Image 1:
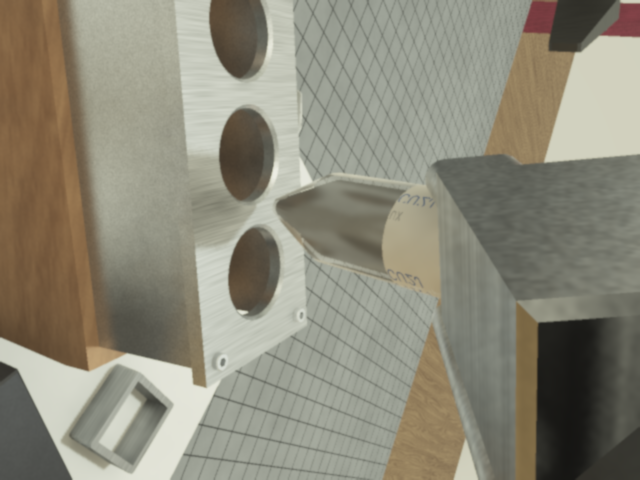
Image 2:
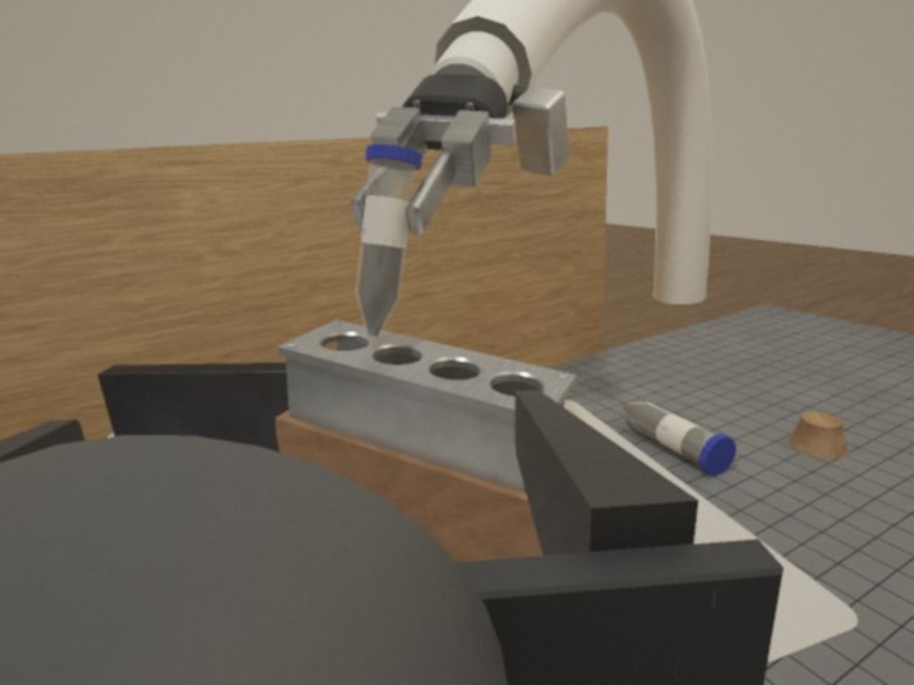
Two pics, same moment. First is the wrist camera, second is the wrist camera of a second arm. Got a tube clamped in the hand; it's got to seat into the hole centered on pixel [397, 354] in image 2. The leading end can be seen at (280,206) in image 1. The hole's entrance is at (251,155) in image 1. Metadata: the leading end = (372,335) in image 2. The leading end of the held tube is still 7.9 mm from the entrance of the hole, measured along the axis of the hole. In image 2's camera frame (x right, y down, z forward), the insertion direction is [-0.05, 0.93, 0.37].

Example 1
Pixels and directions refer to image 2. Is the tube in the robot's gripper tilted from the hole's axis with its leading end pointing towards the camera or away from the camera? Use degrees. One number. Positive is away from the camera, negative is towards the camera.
-15.5

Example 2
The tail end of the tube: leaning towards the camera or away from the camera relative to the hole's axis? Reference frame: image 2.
away

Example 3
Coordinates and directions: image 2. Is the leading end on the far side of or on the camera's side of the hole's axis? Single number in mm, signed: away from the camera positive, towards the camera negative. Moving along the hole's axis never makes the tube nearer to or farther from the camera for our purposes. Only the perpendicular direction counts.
6.3

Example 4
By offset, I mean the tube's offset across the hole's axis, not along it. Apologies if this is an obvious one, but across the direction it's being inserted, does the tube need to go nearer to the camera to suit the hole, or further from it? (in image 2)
nearer

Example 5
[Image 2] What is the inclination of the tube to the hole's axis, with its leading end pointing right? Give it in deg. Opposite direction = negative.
-6.4

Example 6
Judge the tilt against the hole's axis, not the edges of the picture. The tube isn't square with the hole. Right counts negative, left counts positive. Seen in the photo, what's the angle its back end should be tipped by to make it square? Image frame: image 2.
6.4°
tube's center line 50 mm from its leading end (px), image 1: (424,238)
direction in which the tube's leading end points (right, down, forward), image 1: [-0.69, -0.18, 0.70]
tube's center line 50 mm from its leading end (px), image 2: (384,241)
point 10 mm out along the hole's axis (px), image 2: (397,336)
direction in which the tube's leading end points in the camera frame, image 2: [-0.13, 0.99, 0.10]
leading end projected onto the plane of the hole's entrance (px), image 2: (372,349)
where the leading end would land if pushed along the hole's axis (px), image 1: (257,205)

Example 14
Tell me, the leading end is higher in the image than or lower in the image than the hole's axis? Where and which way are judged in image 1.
lower

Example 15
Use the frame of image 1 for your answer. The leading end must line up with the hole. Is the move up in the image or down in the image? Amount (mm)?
up, 13.9 mm

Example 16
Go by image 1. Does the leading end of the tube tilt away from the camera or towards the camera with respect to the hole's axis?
away

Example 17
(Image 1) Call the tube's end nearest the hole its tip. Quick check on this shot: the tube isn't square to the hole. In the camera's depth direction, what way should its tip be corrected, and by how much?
Toward the camera, 15.9°
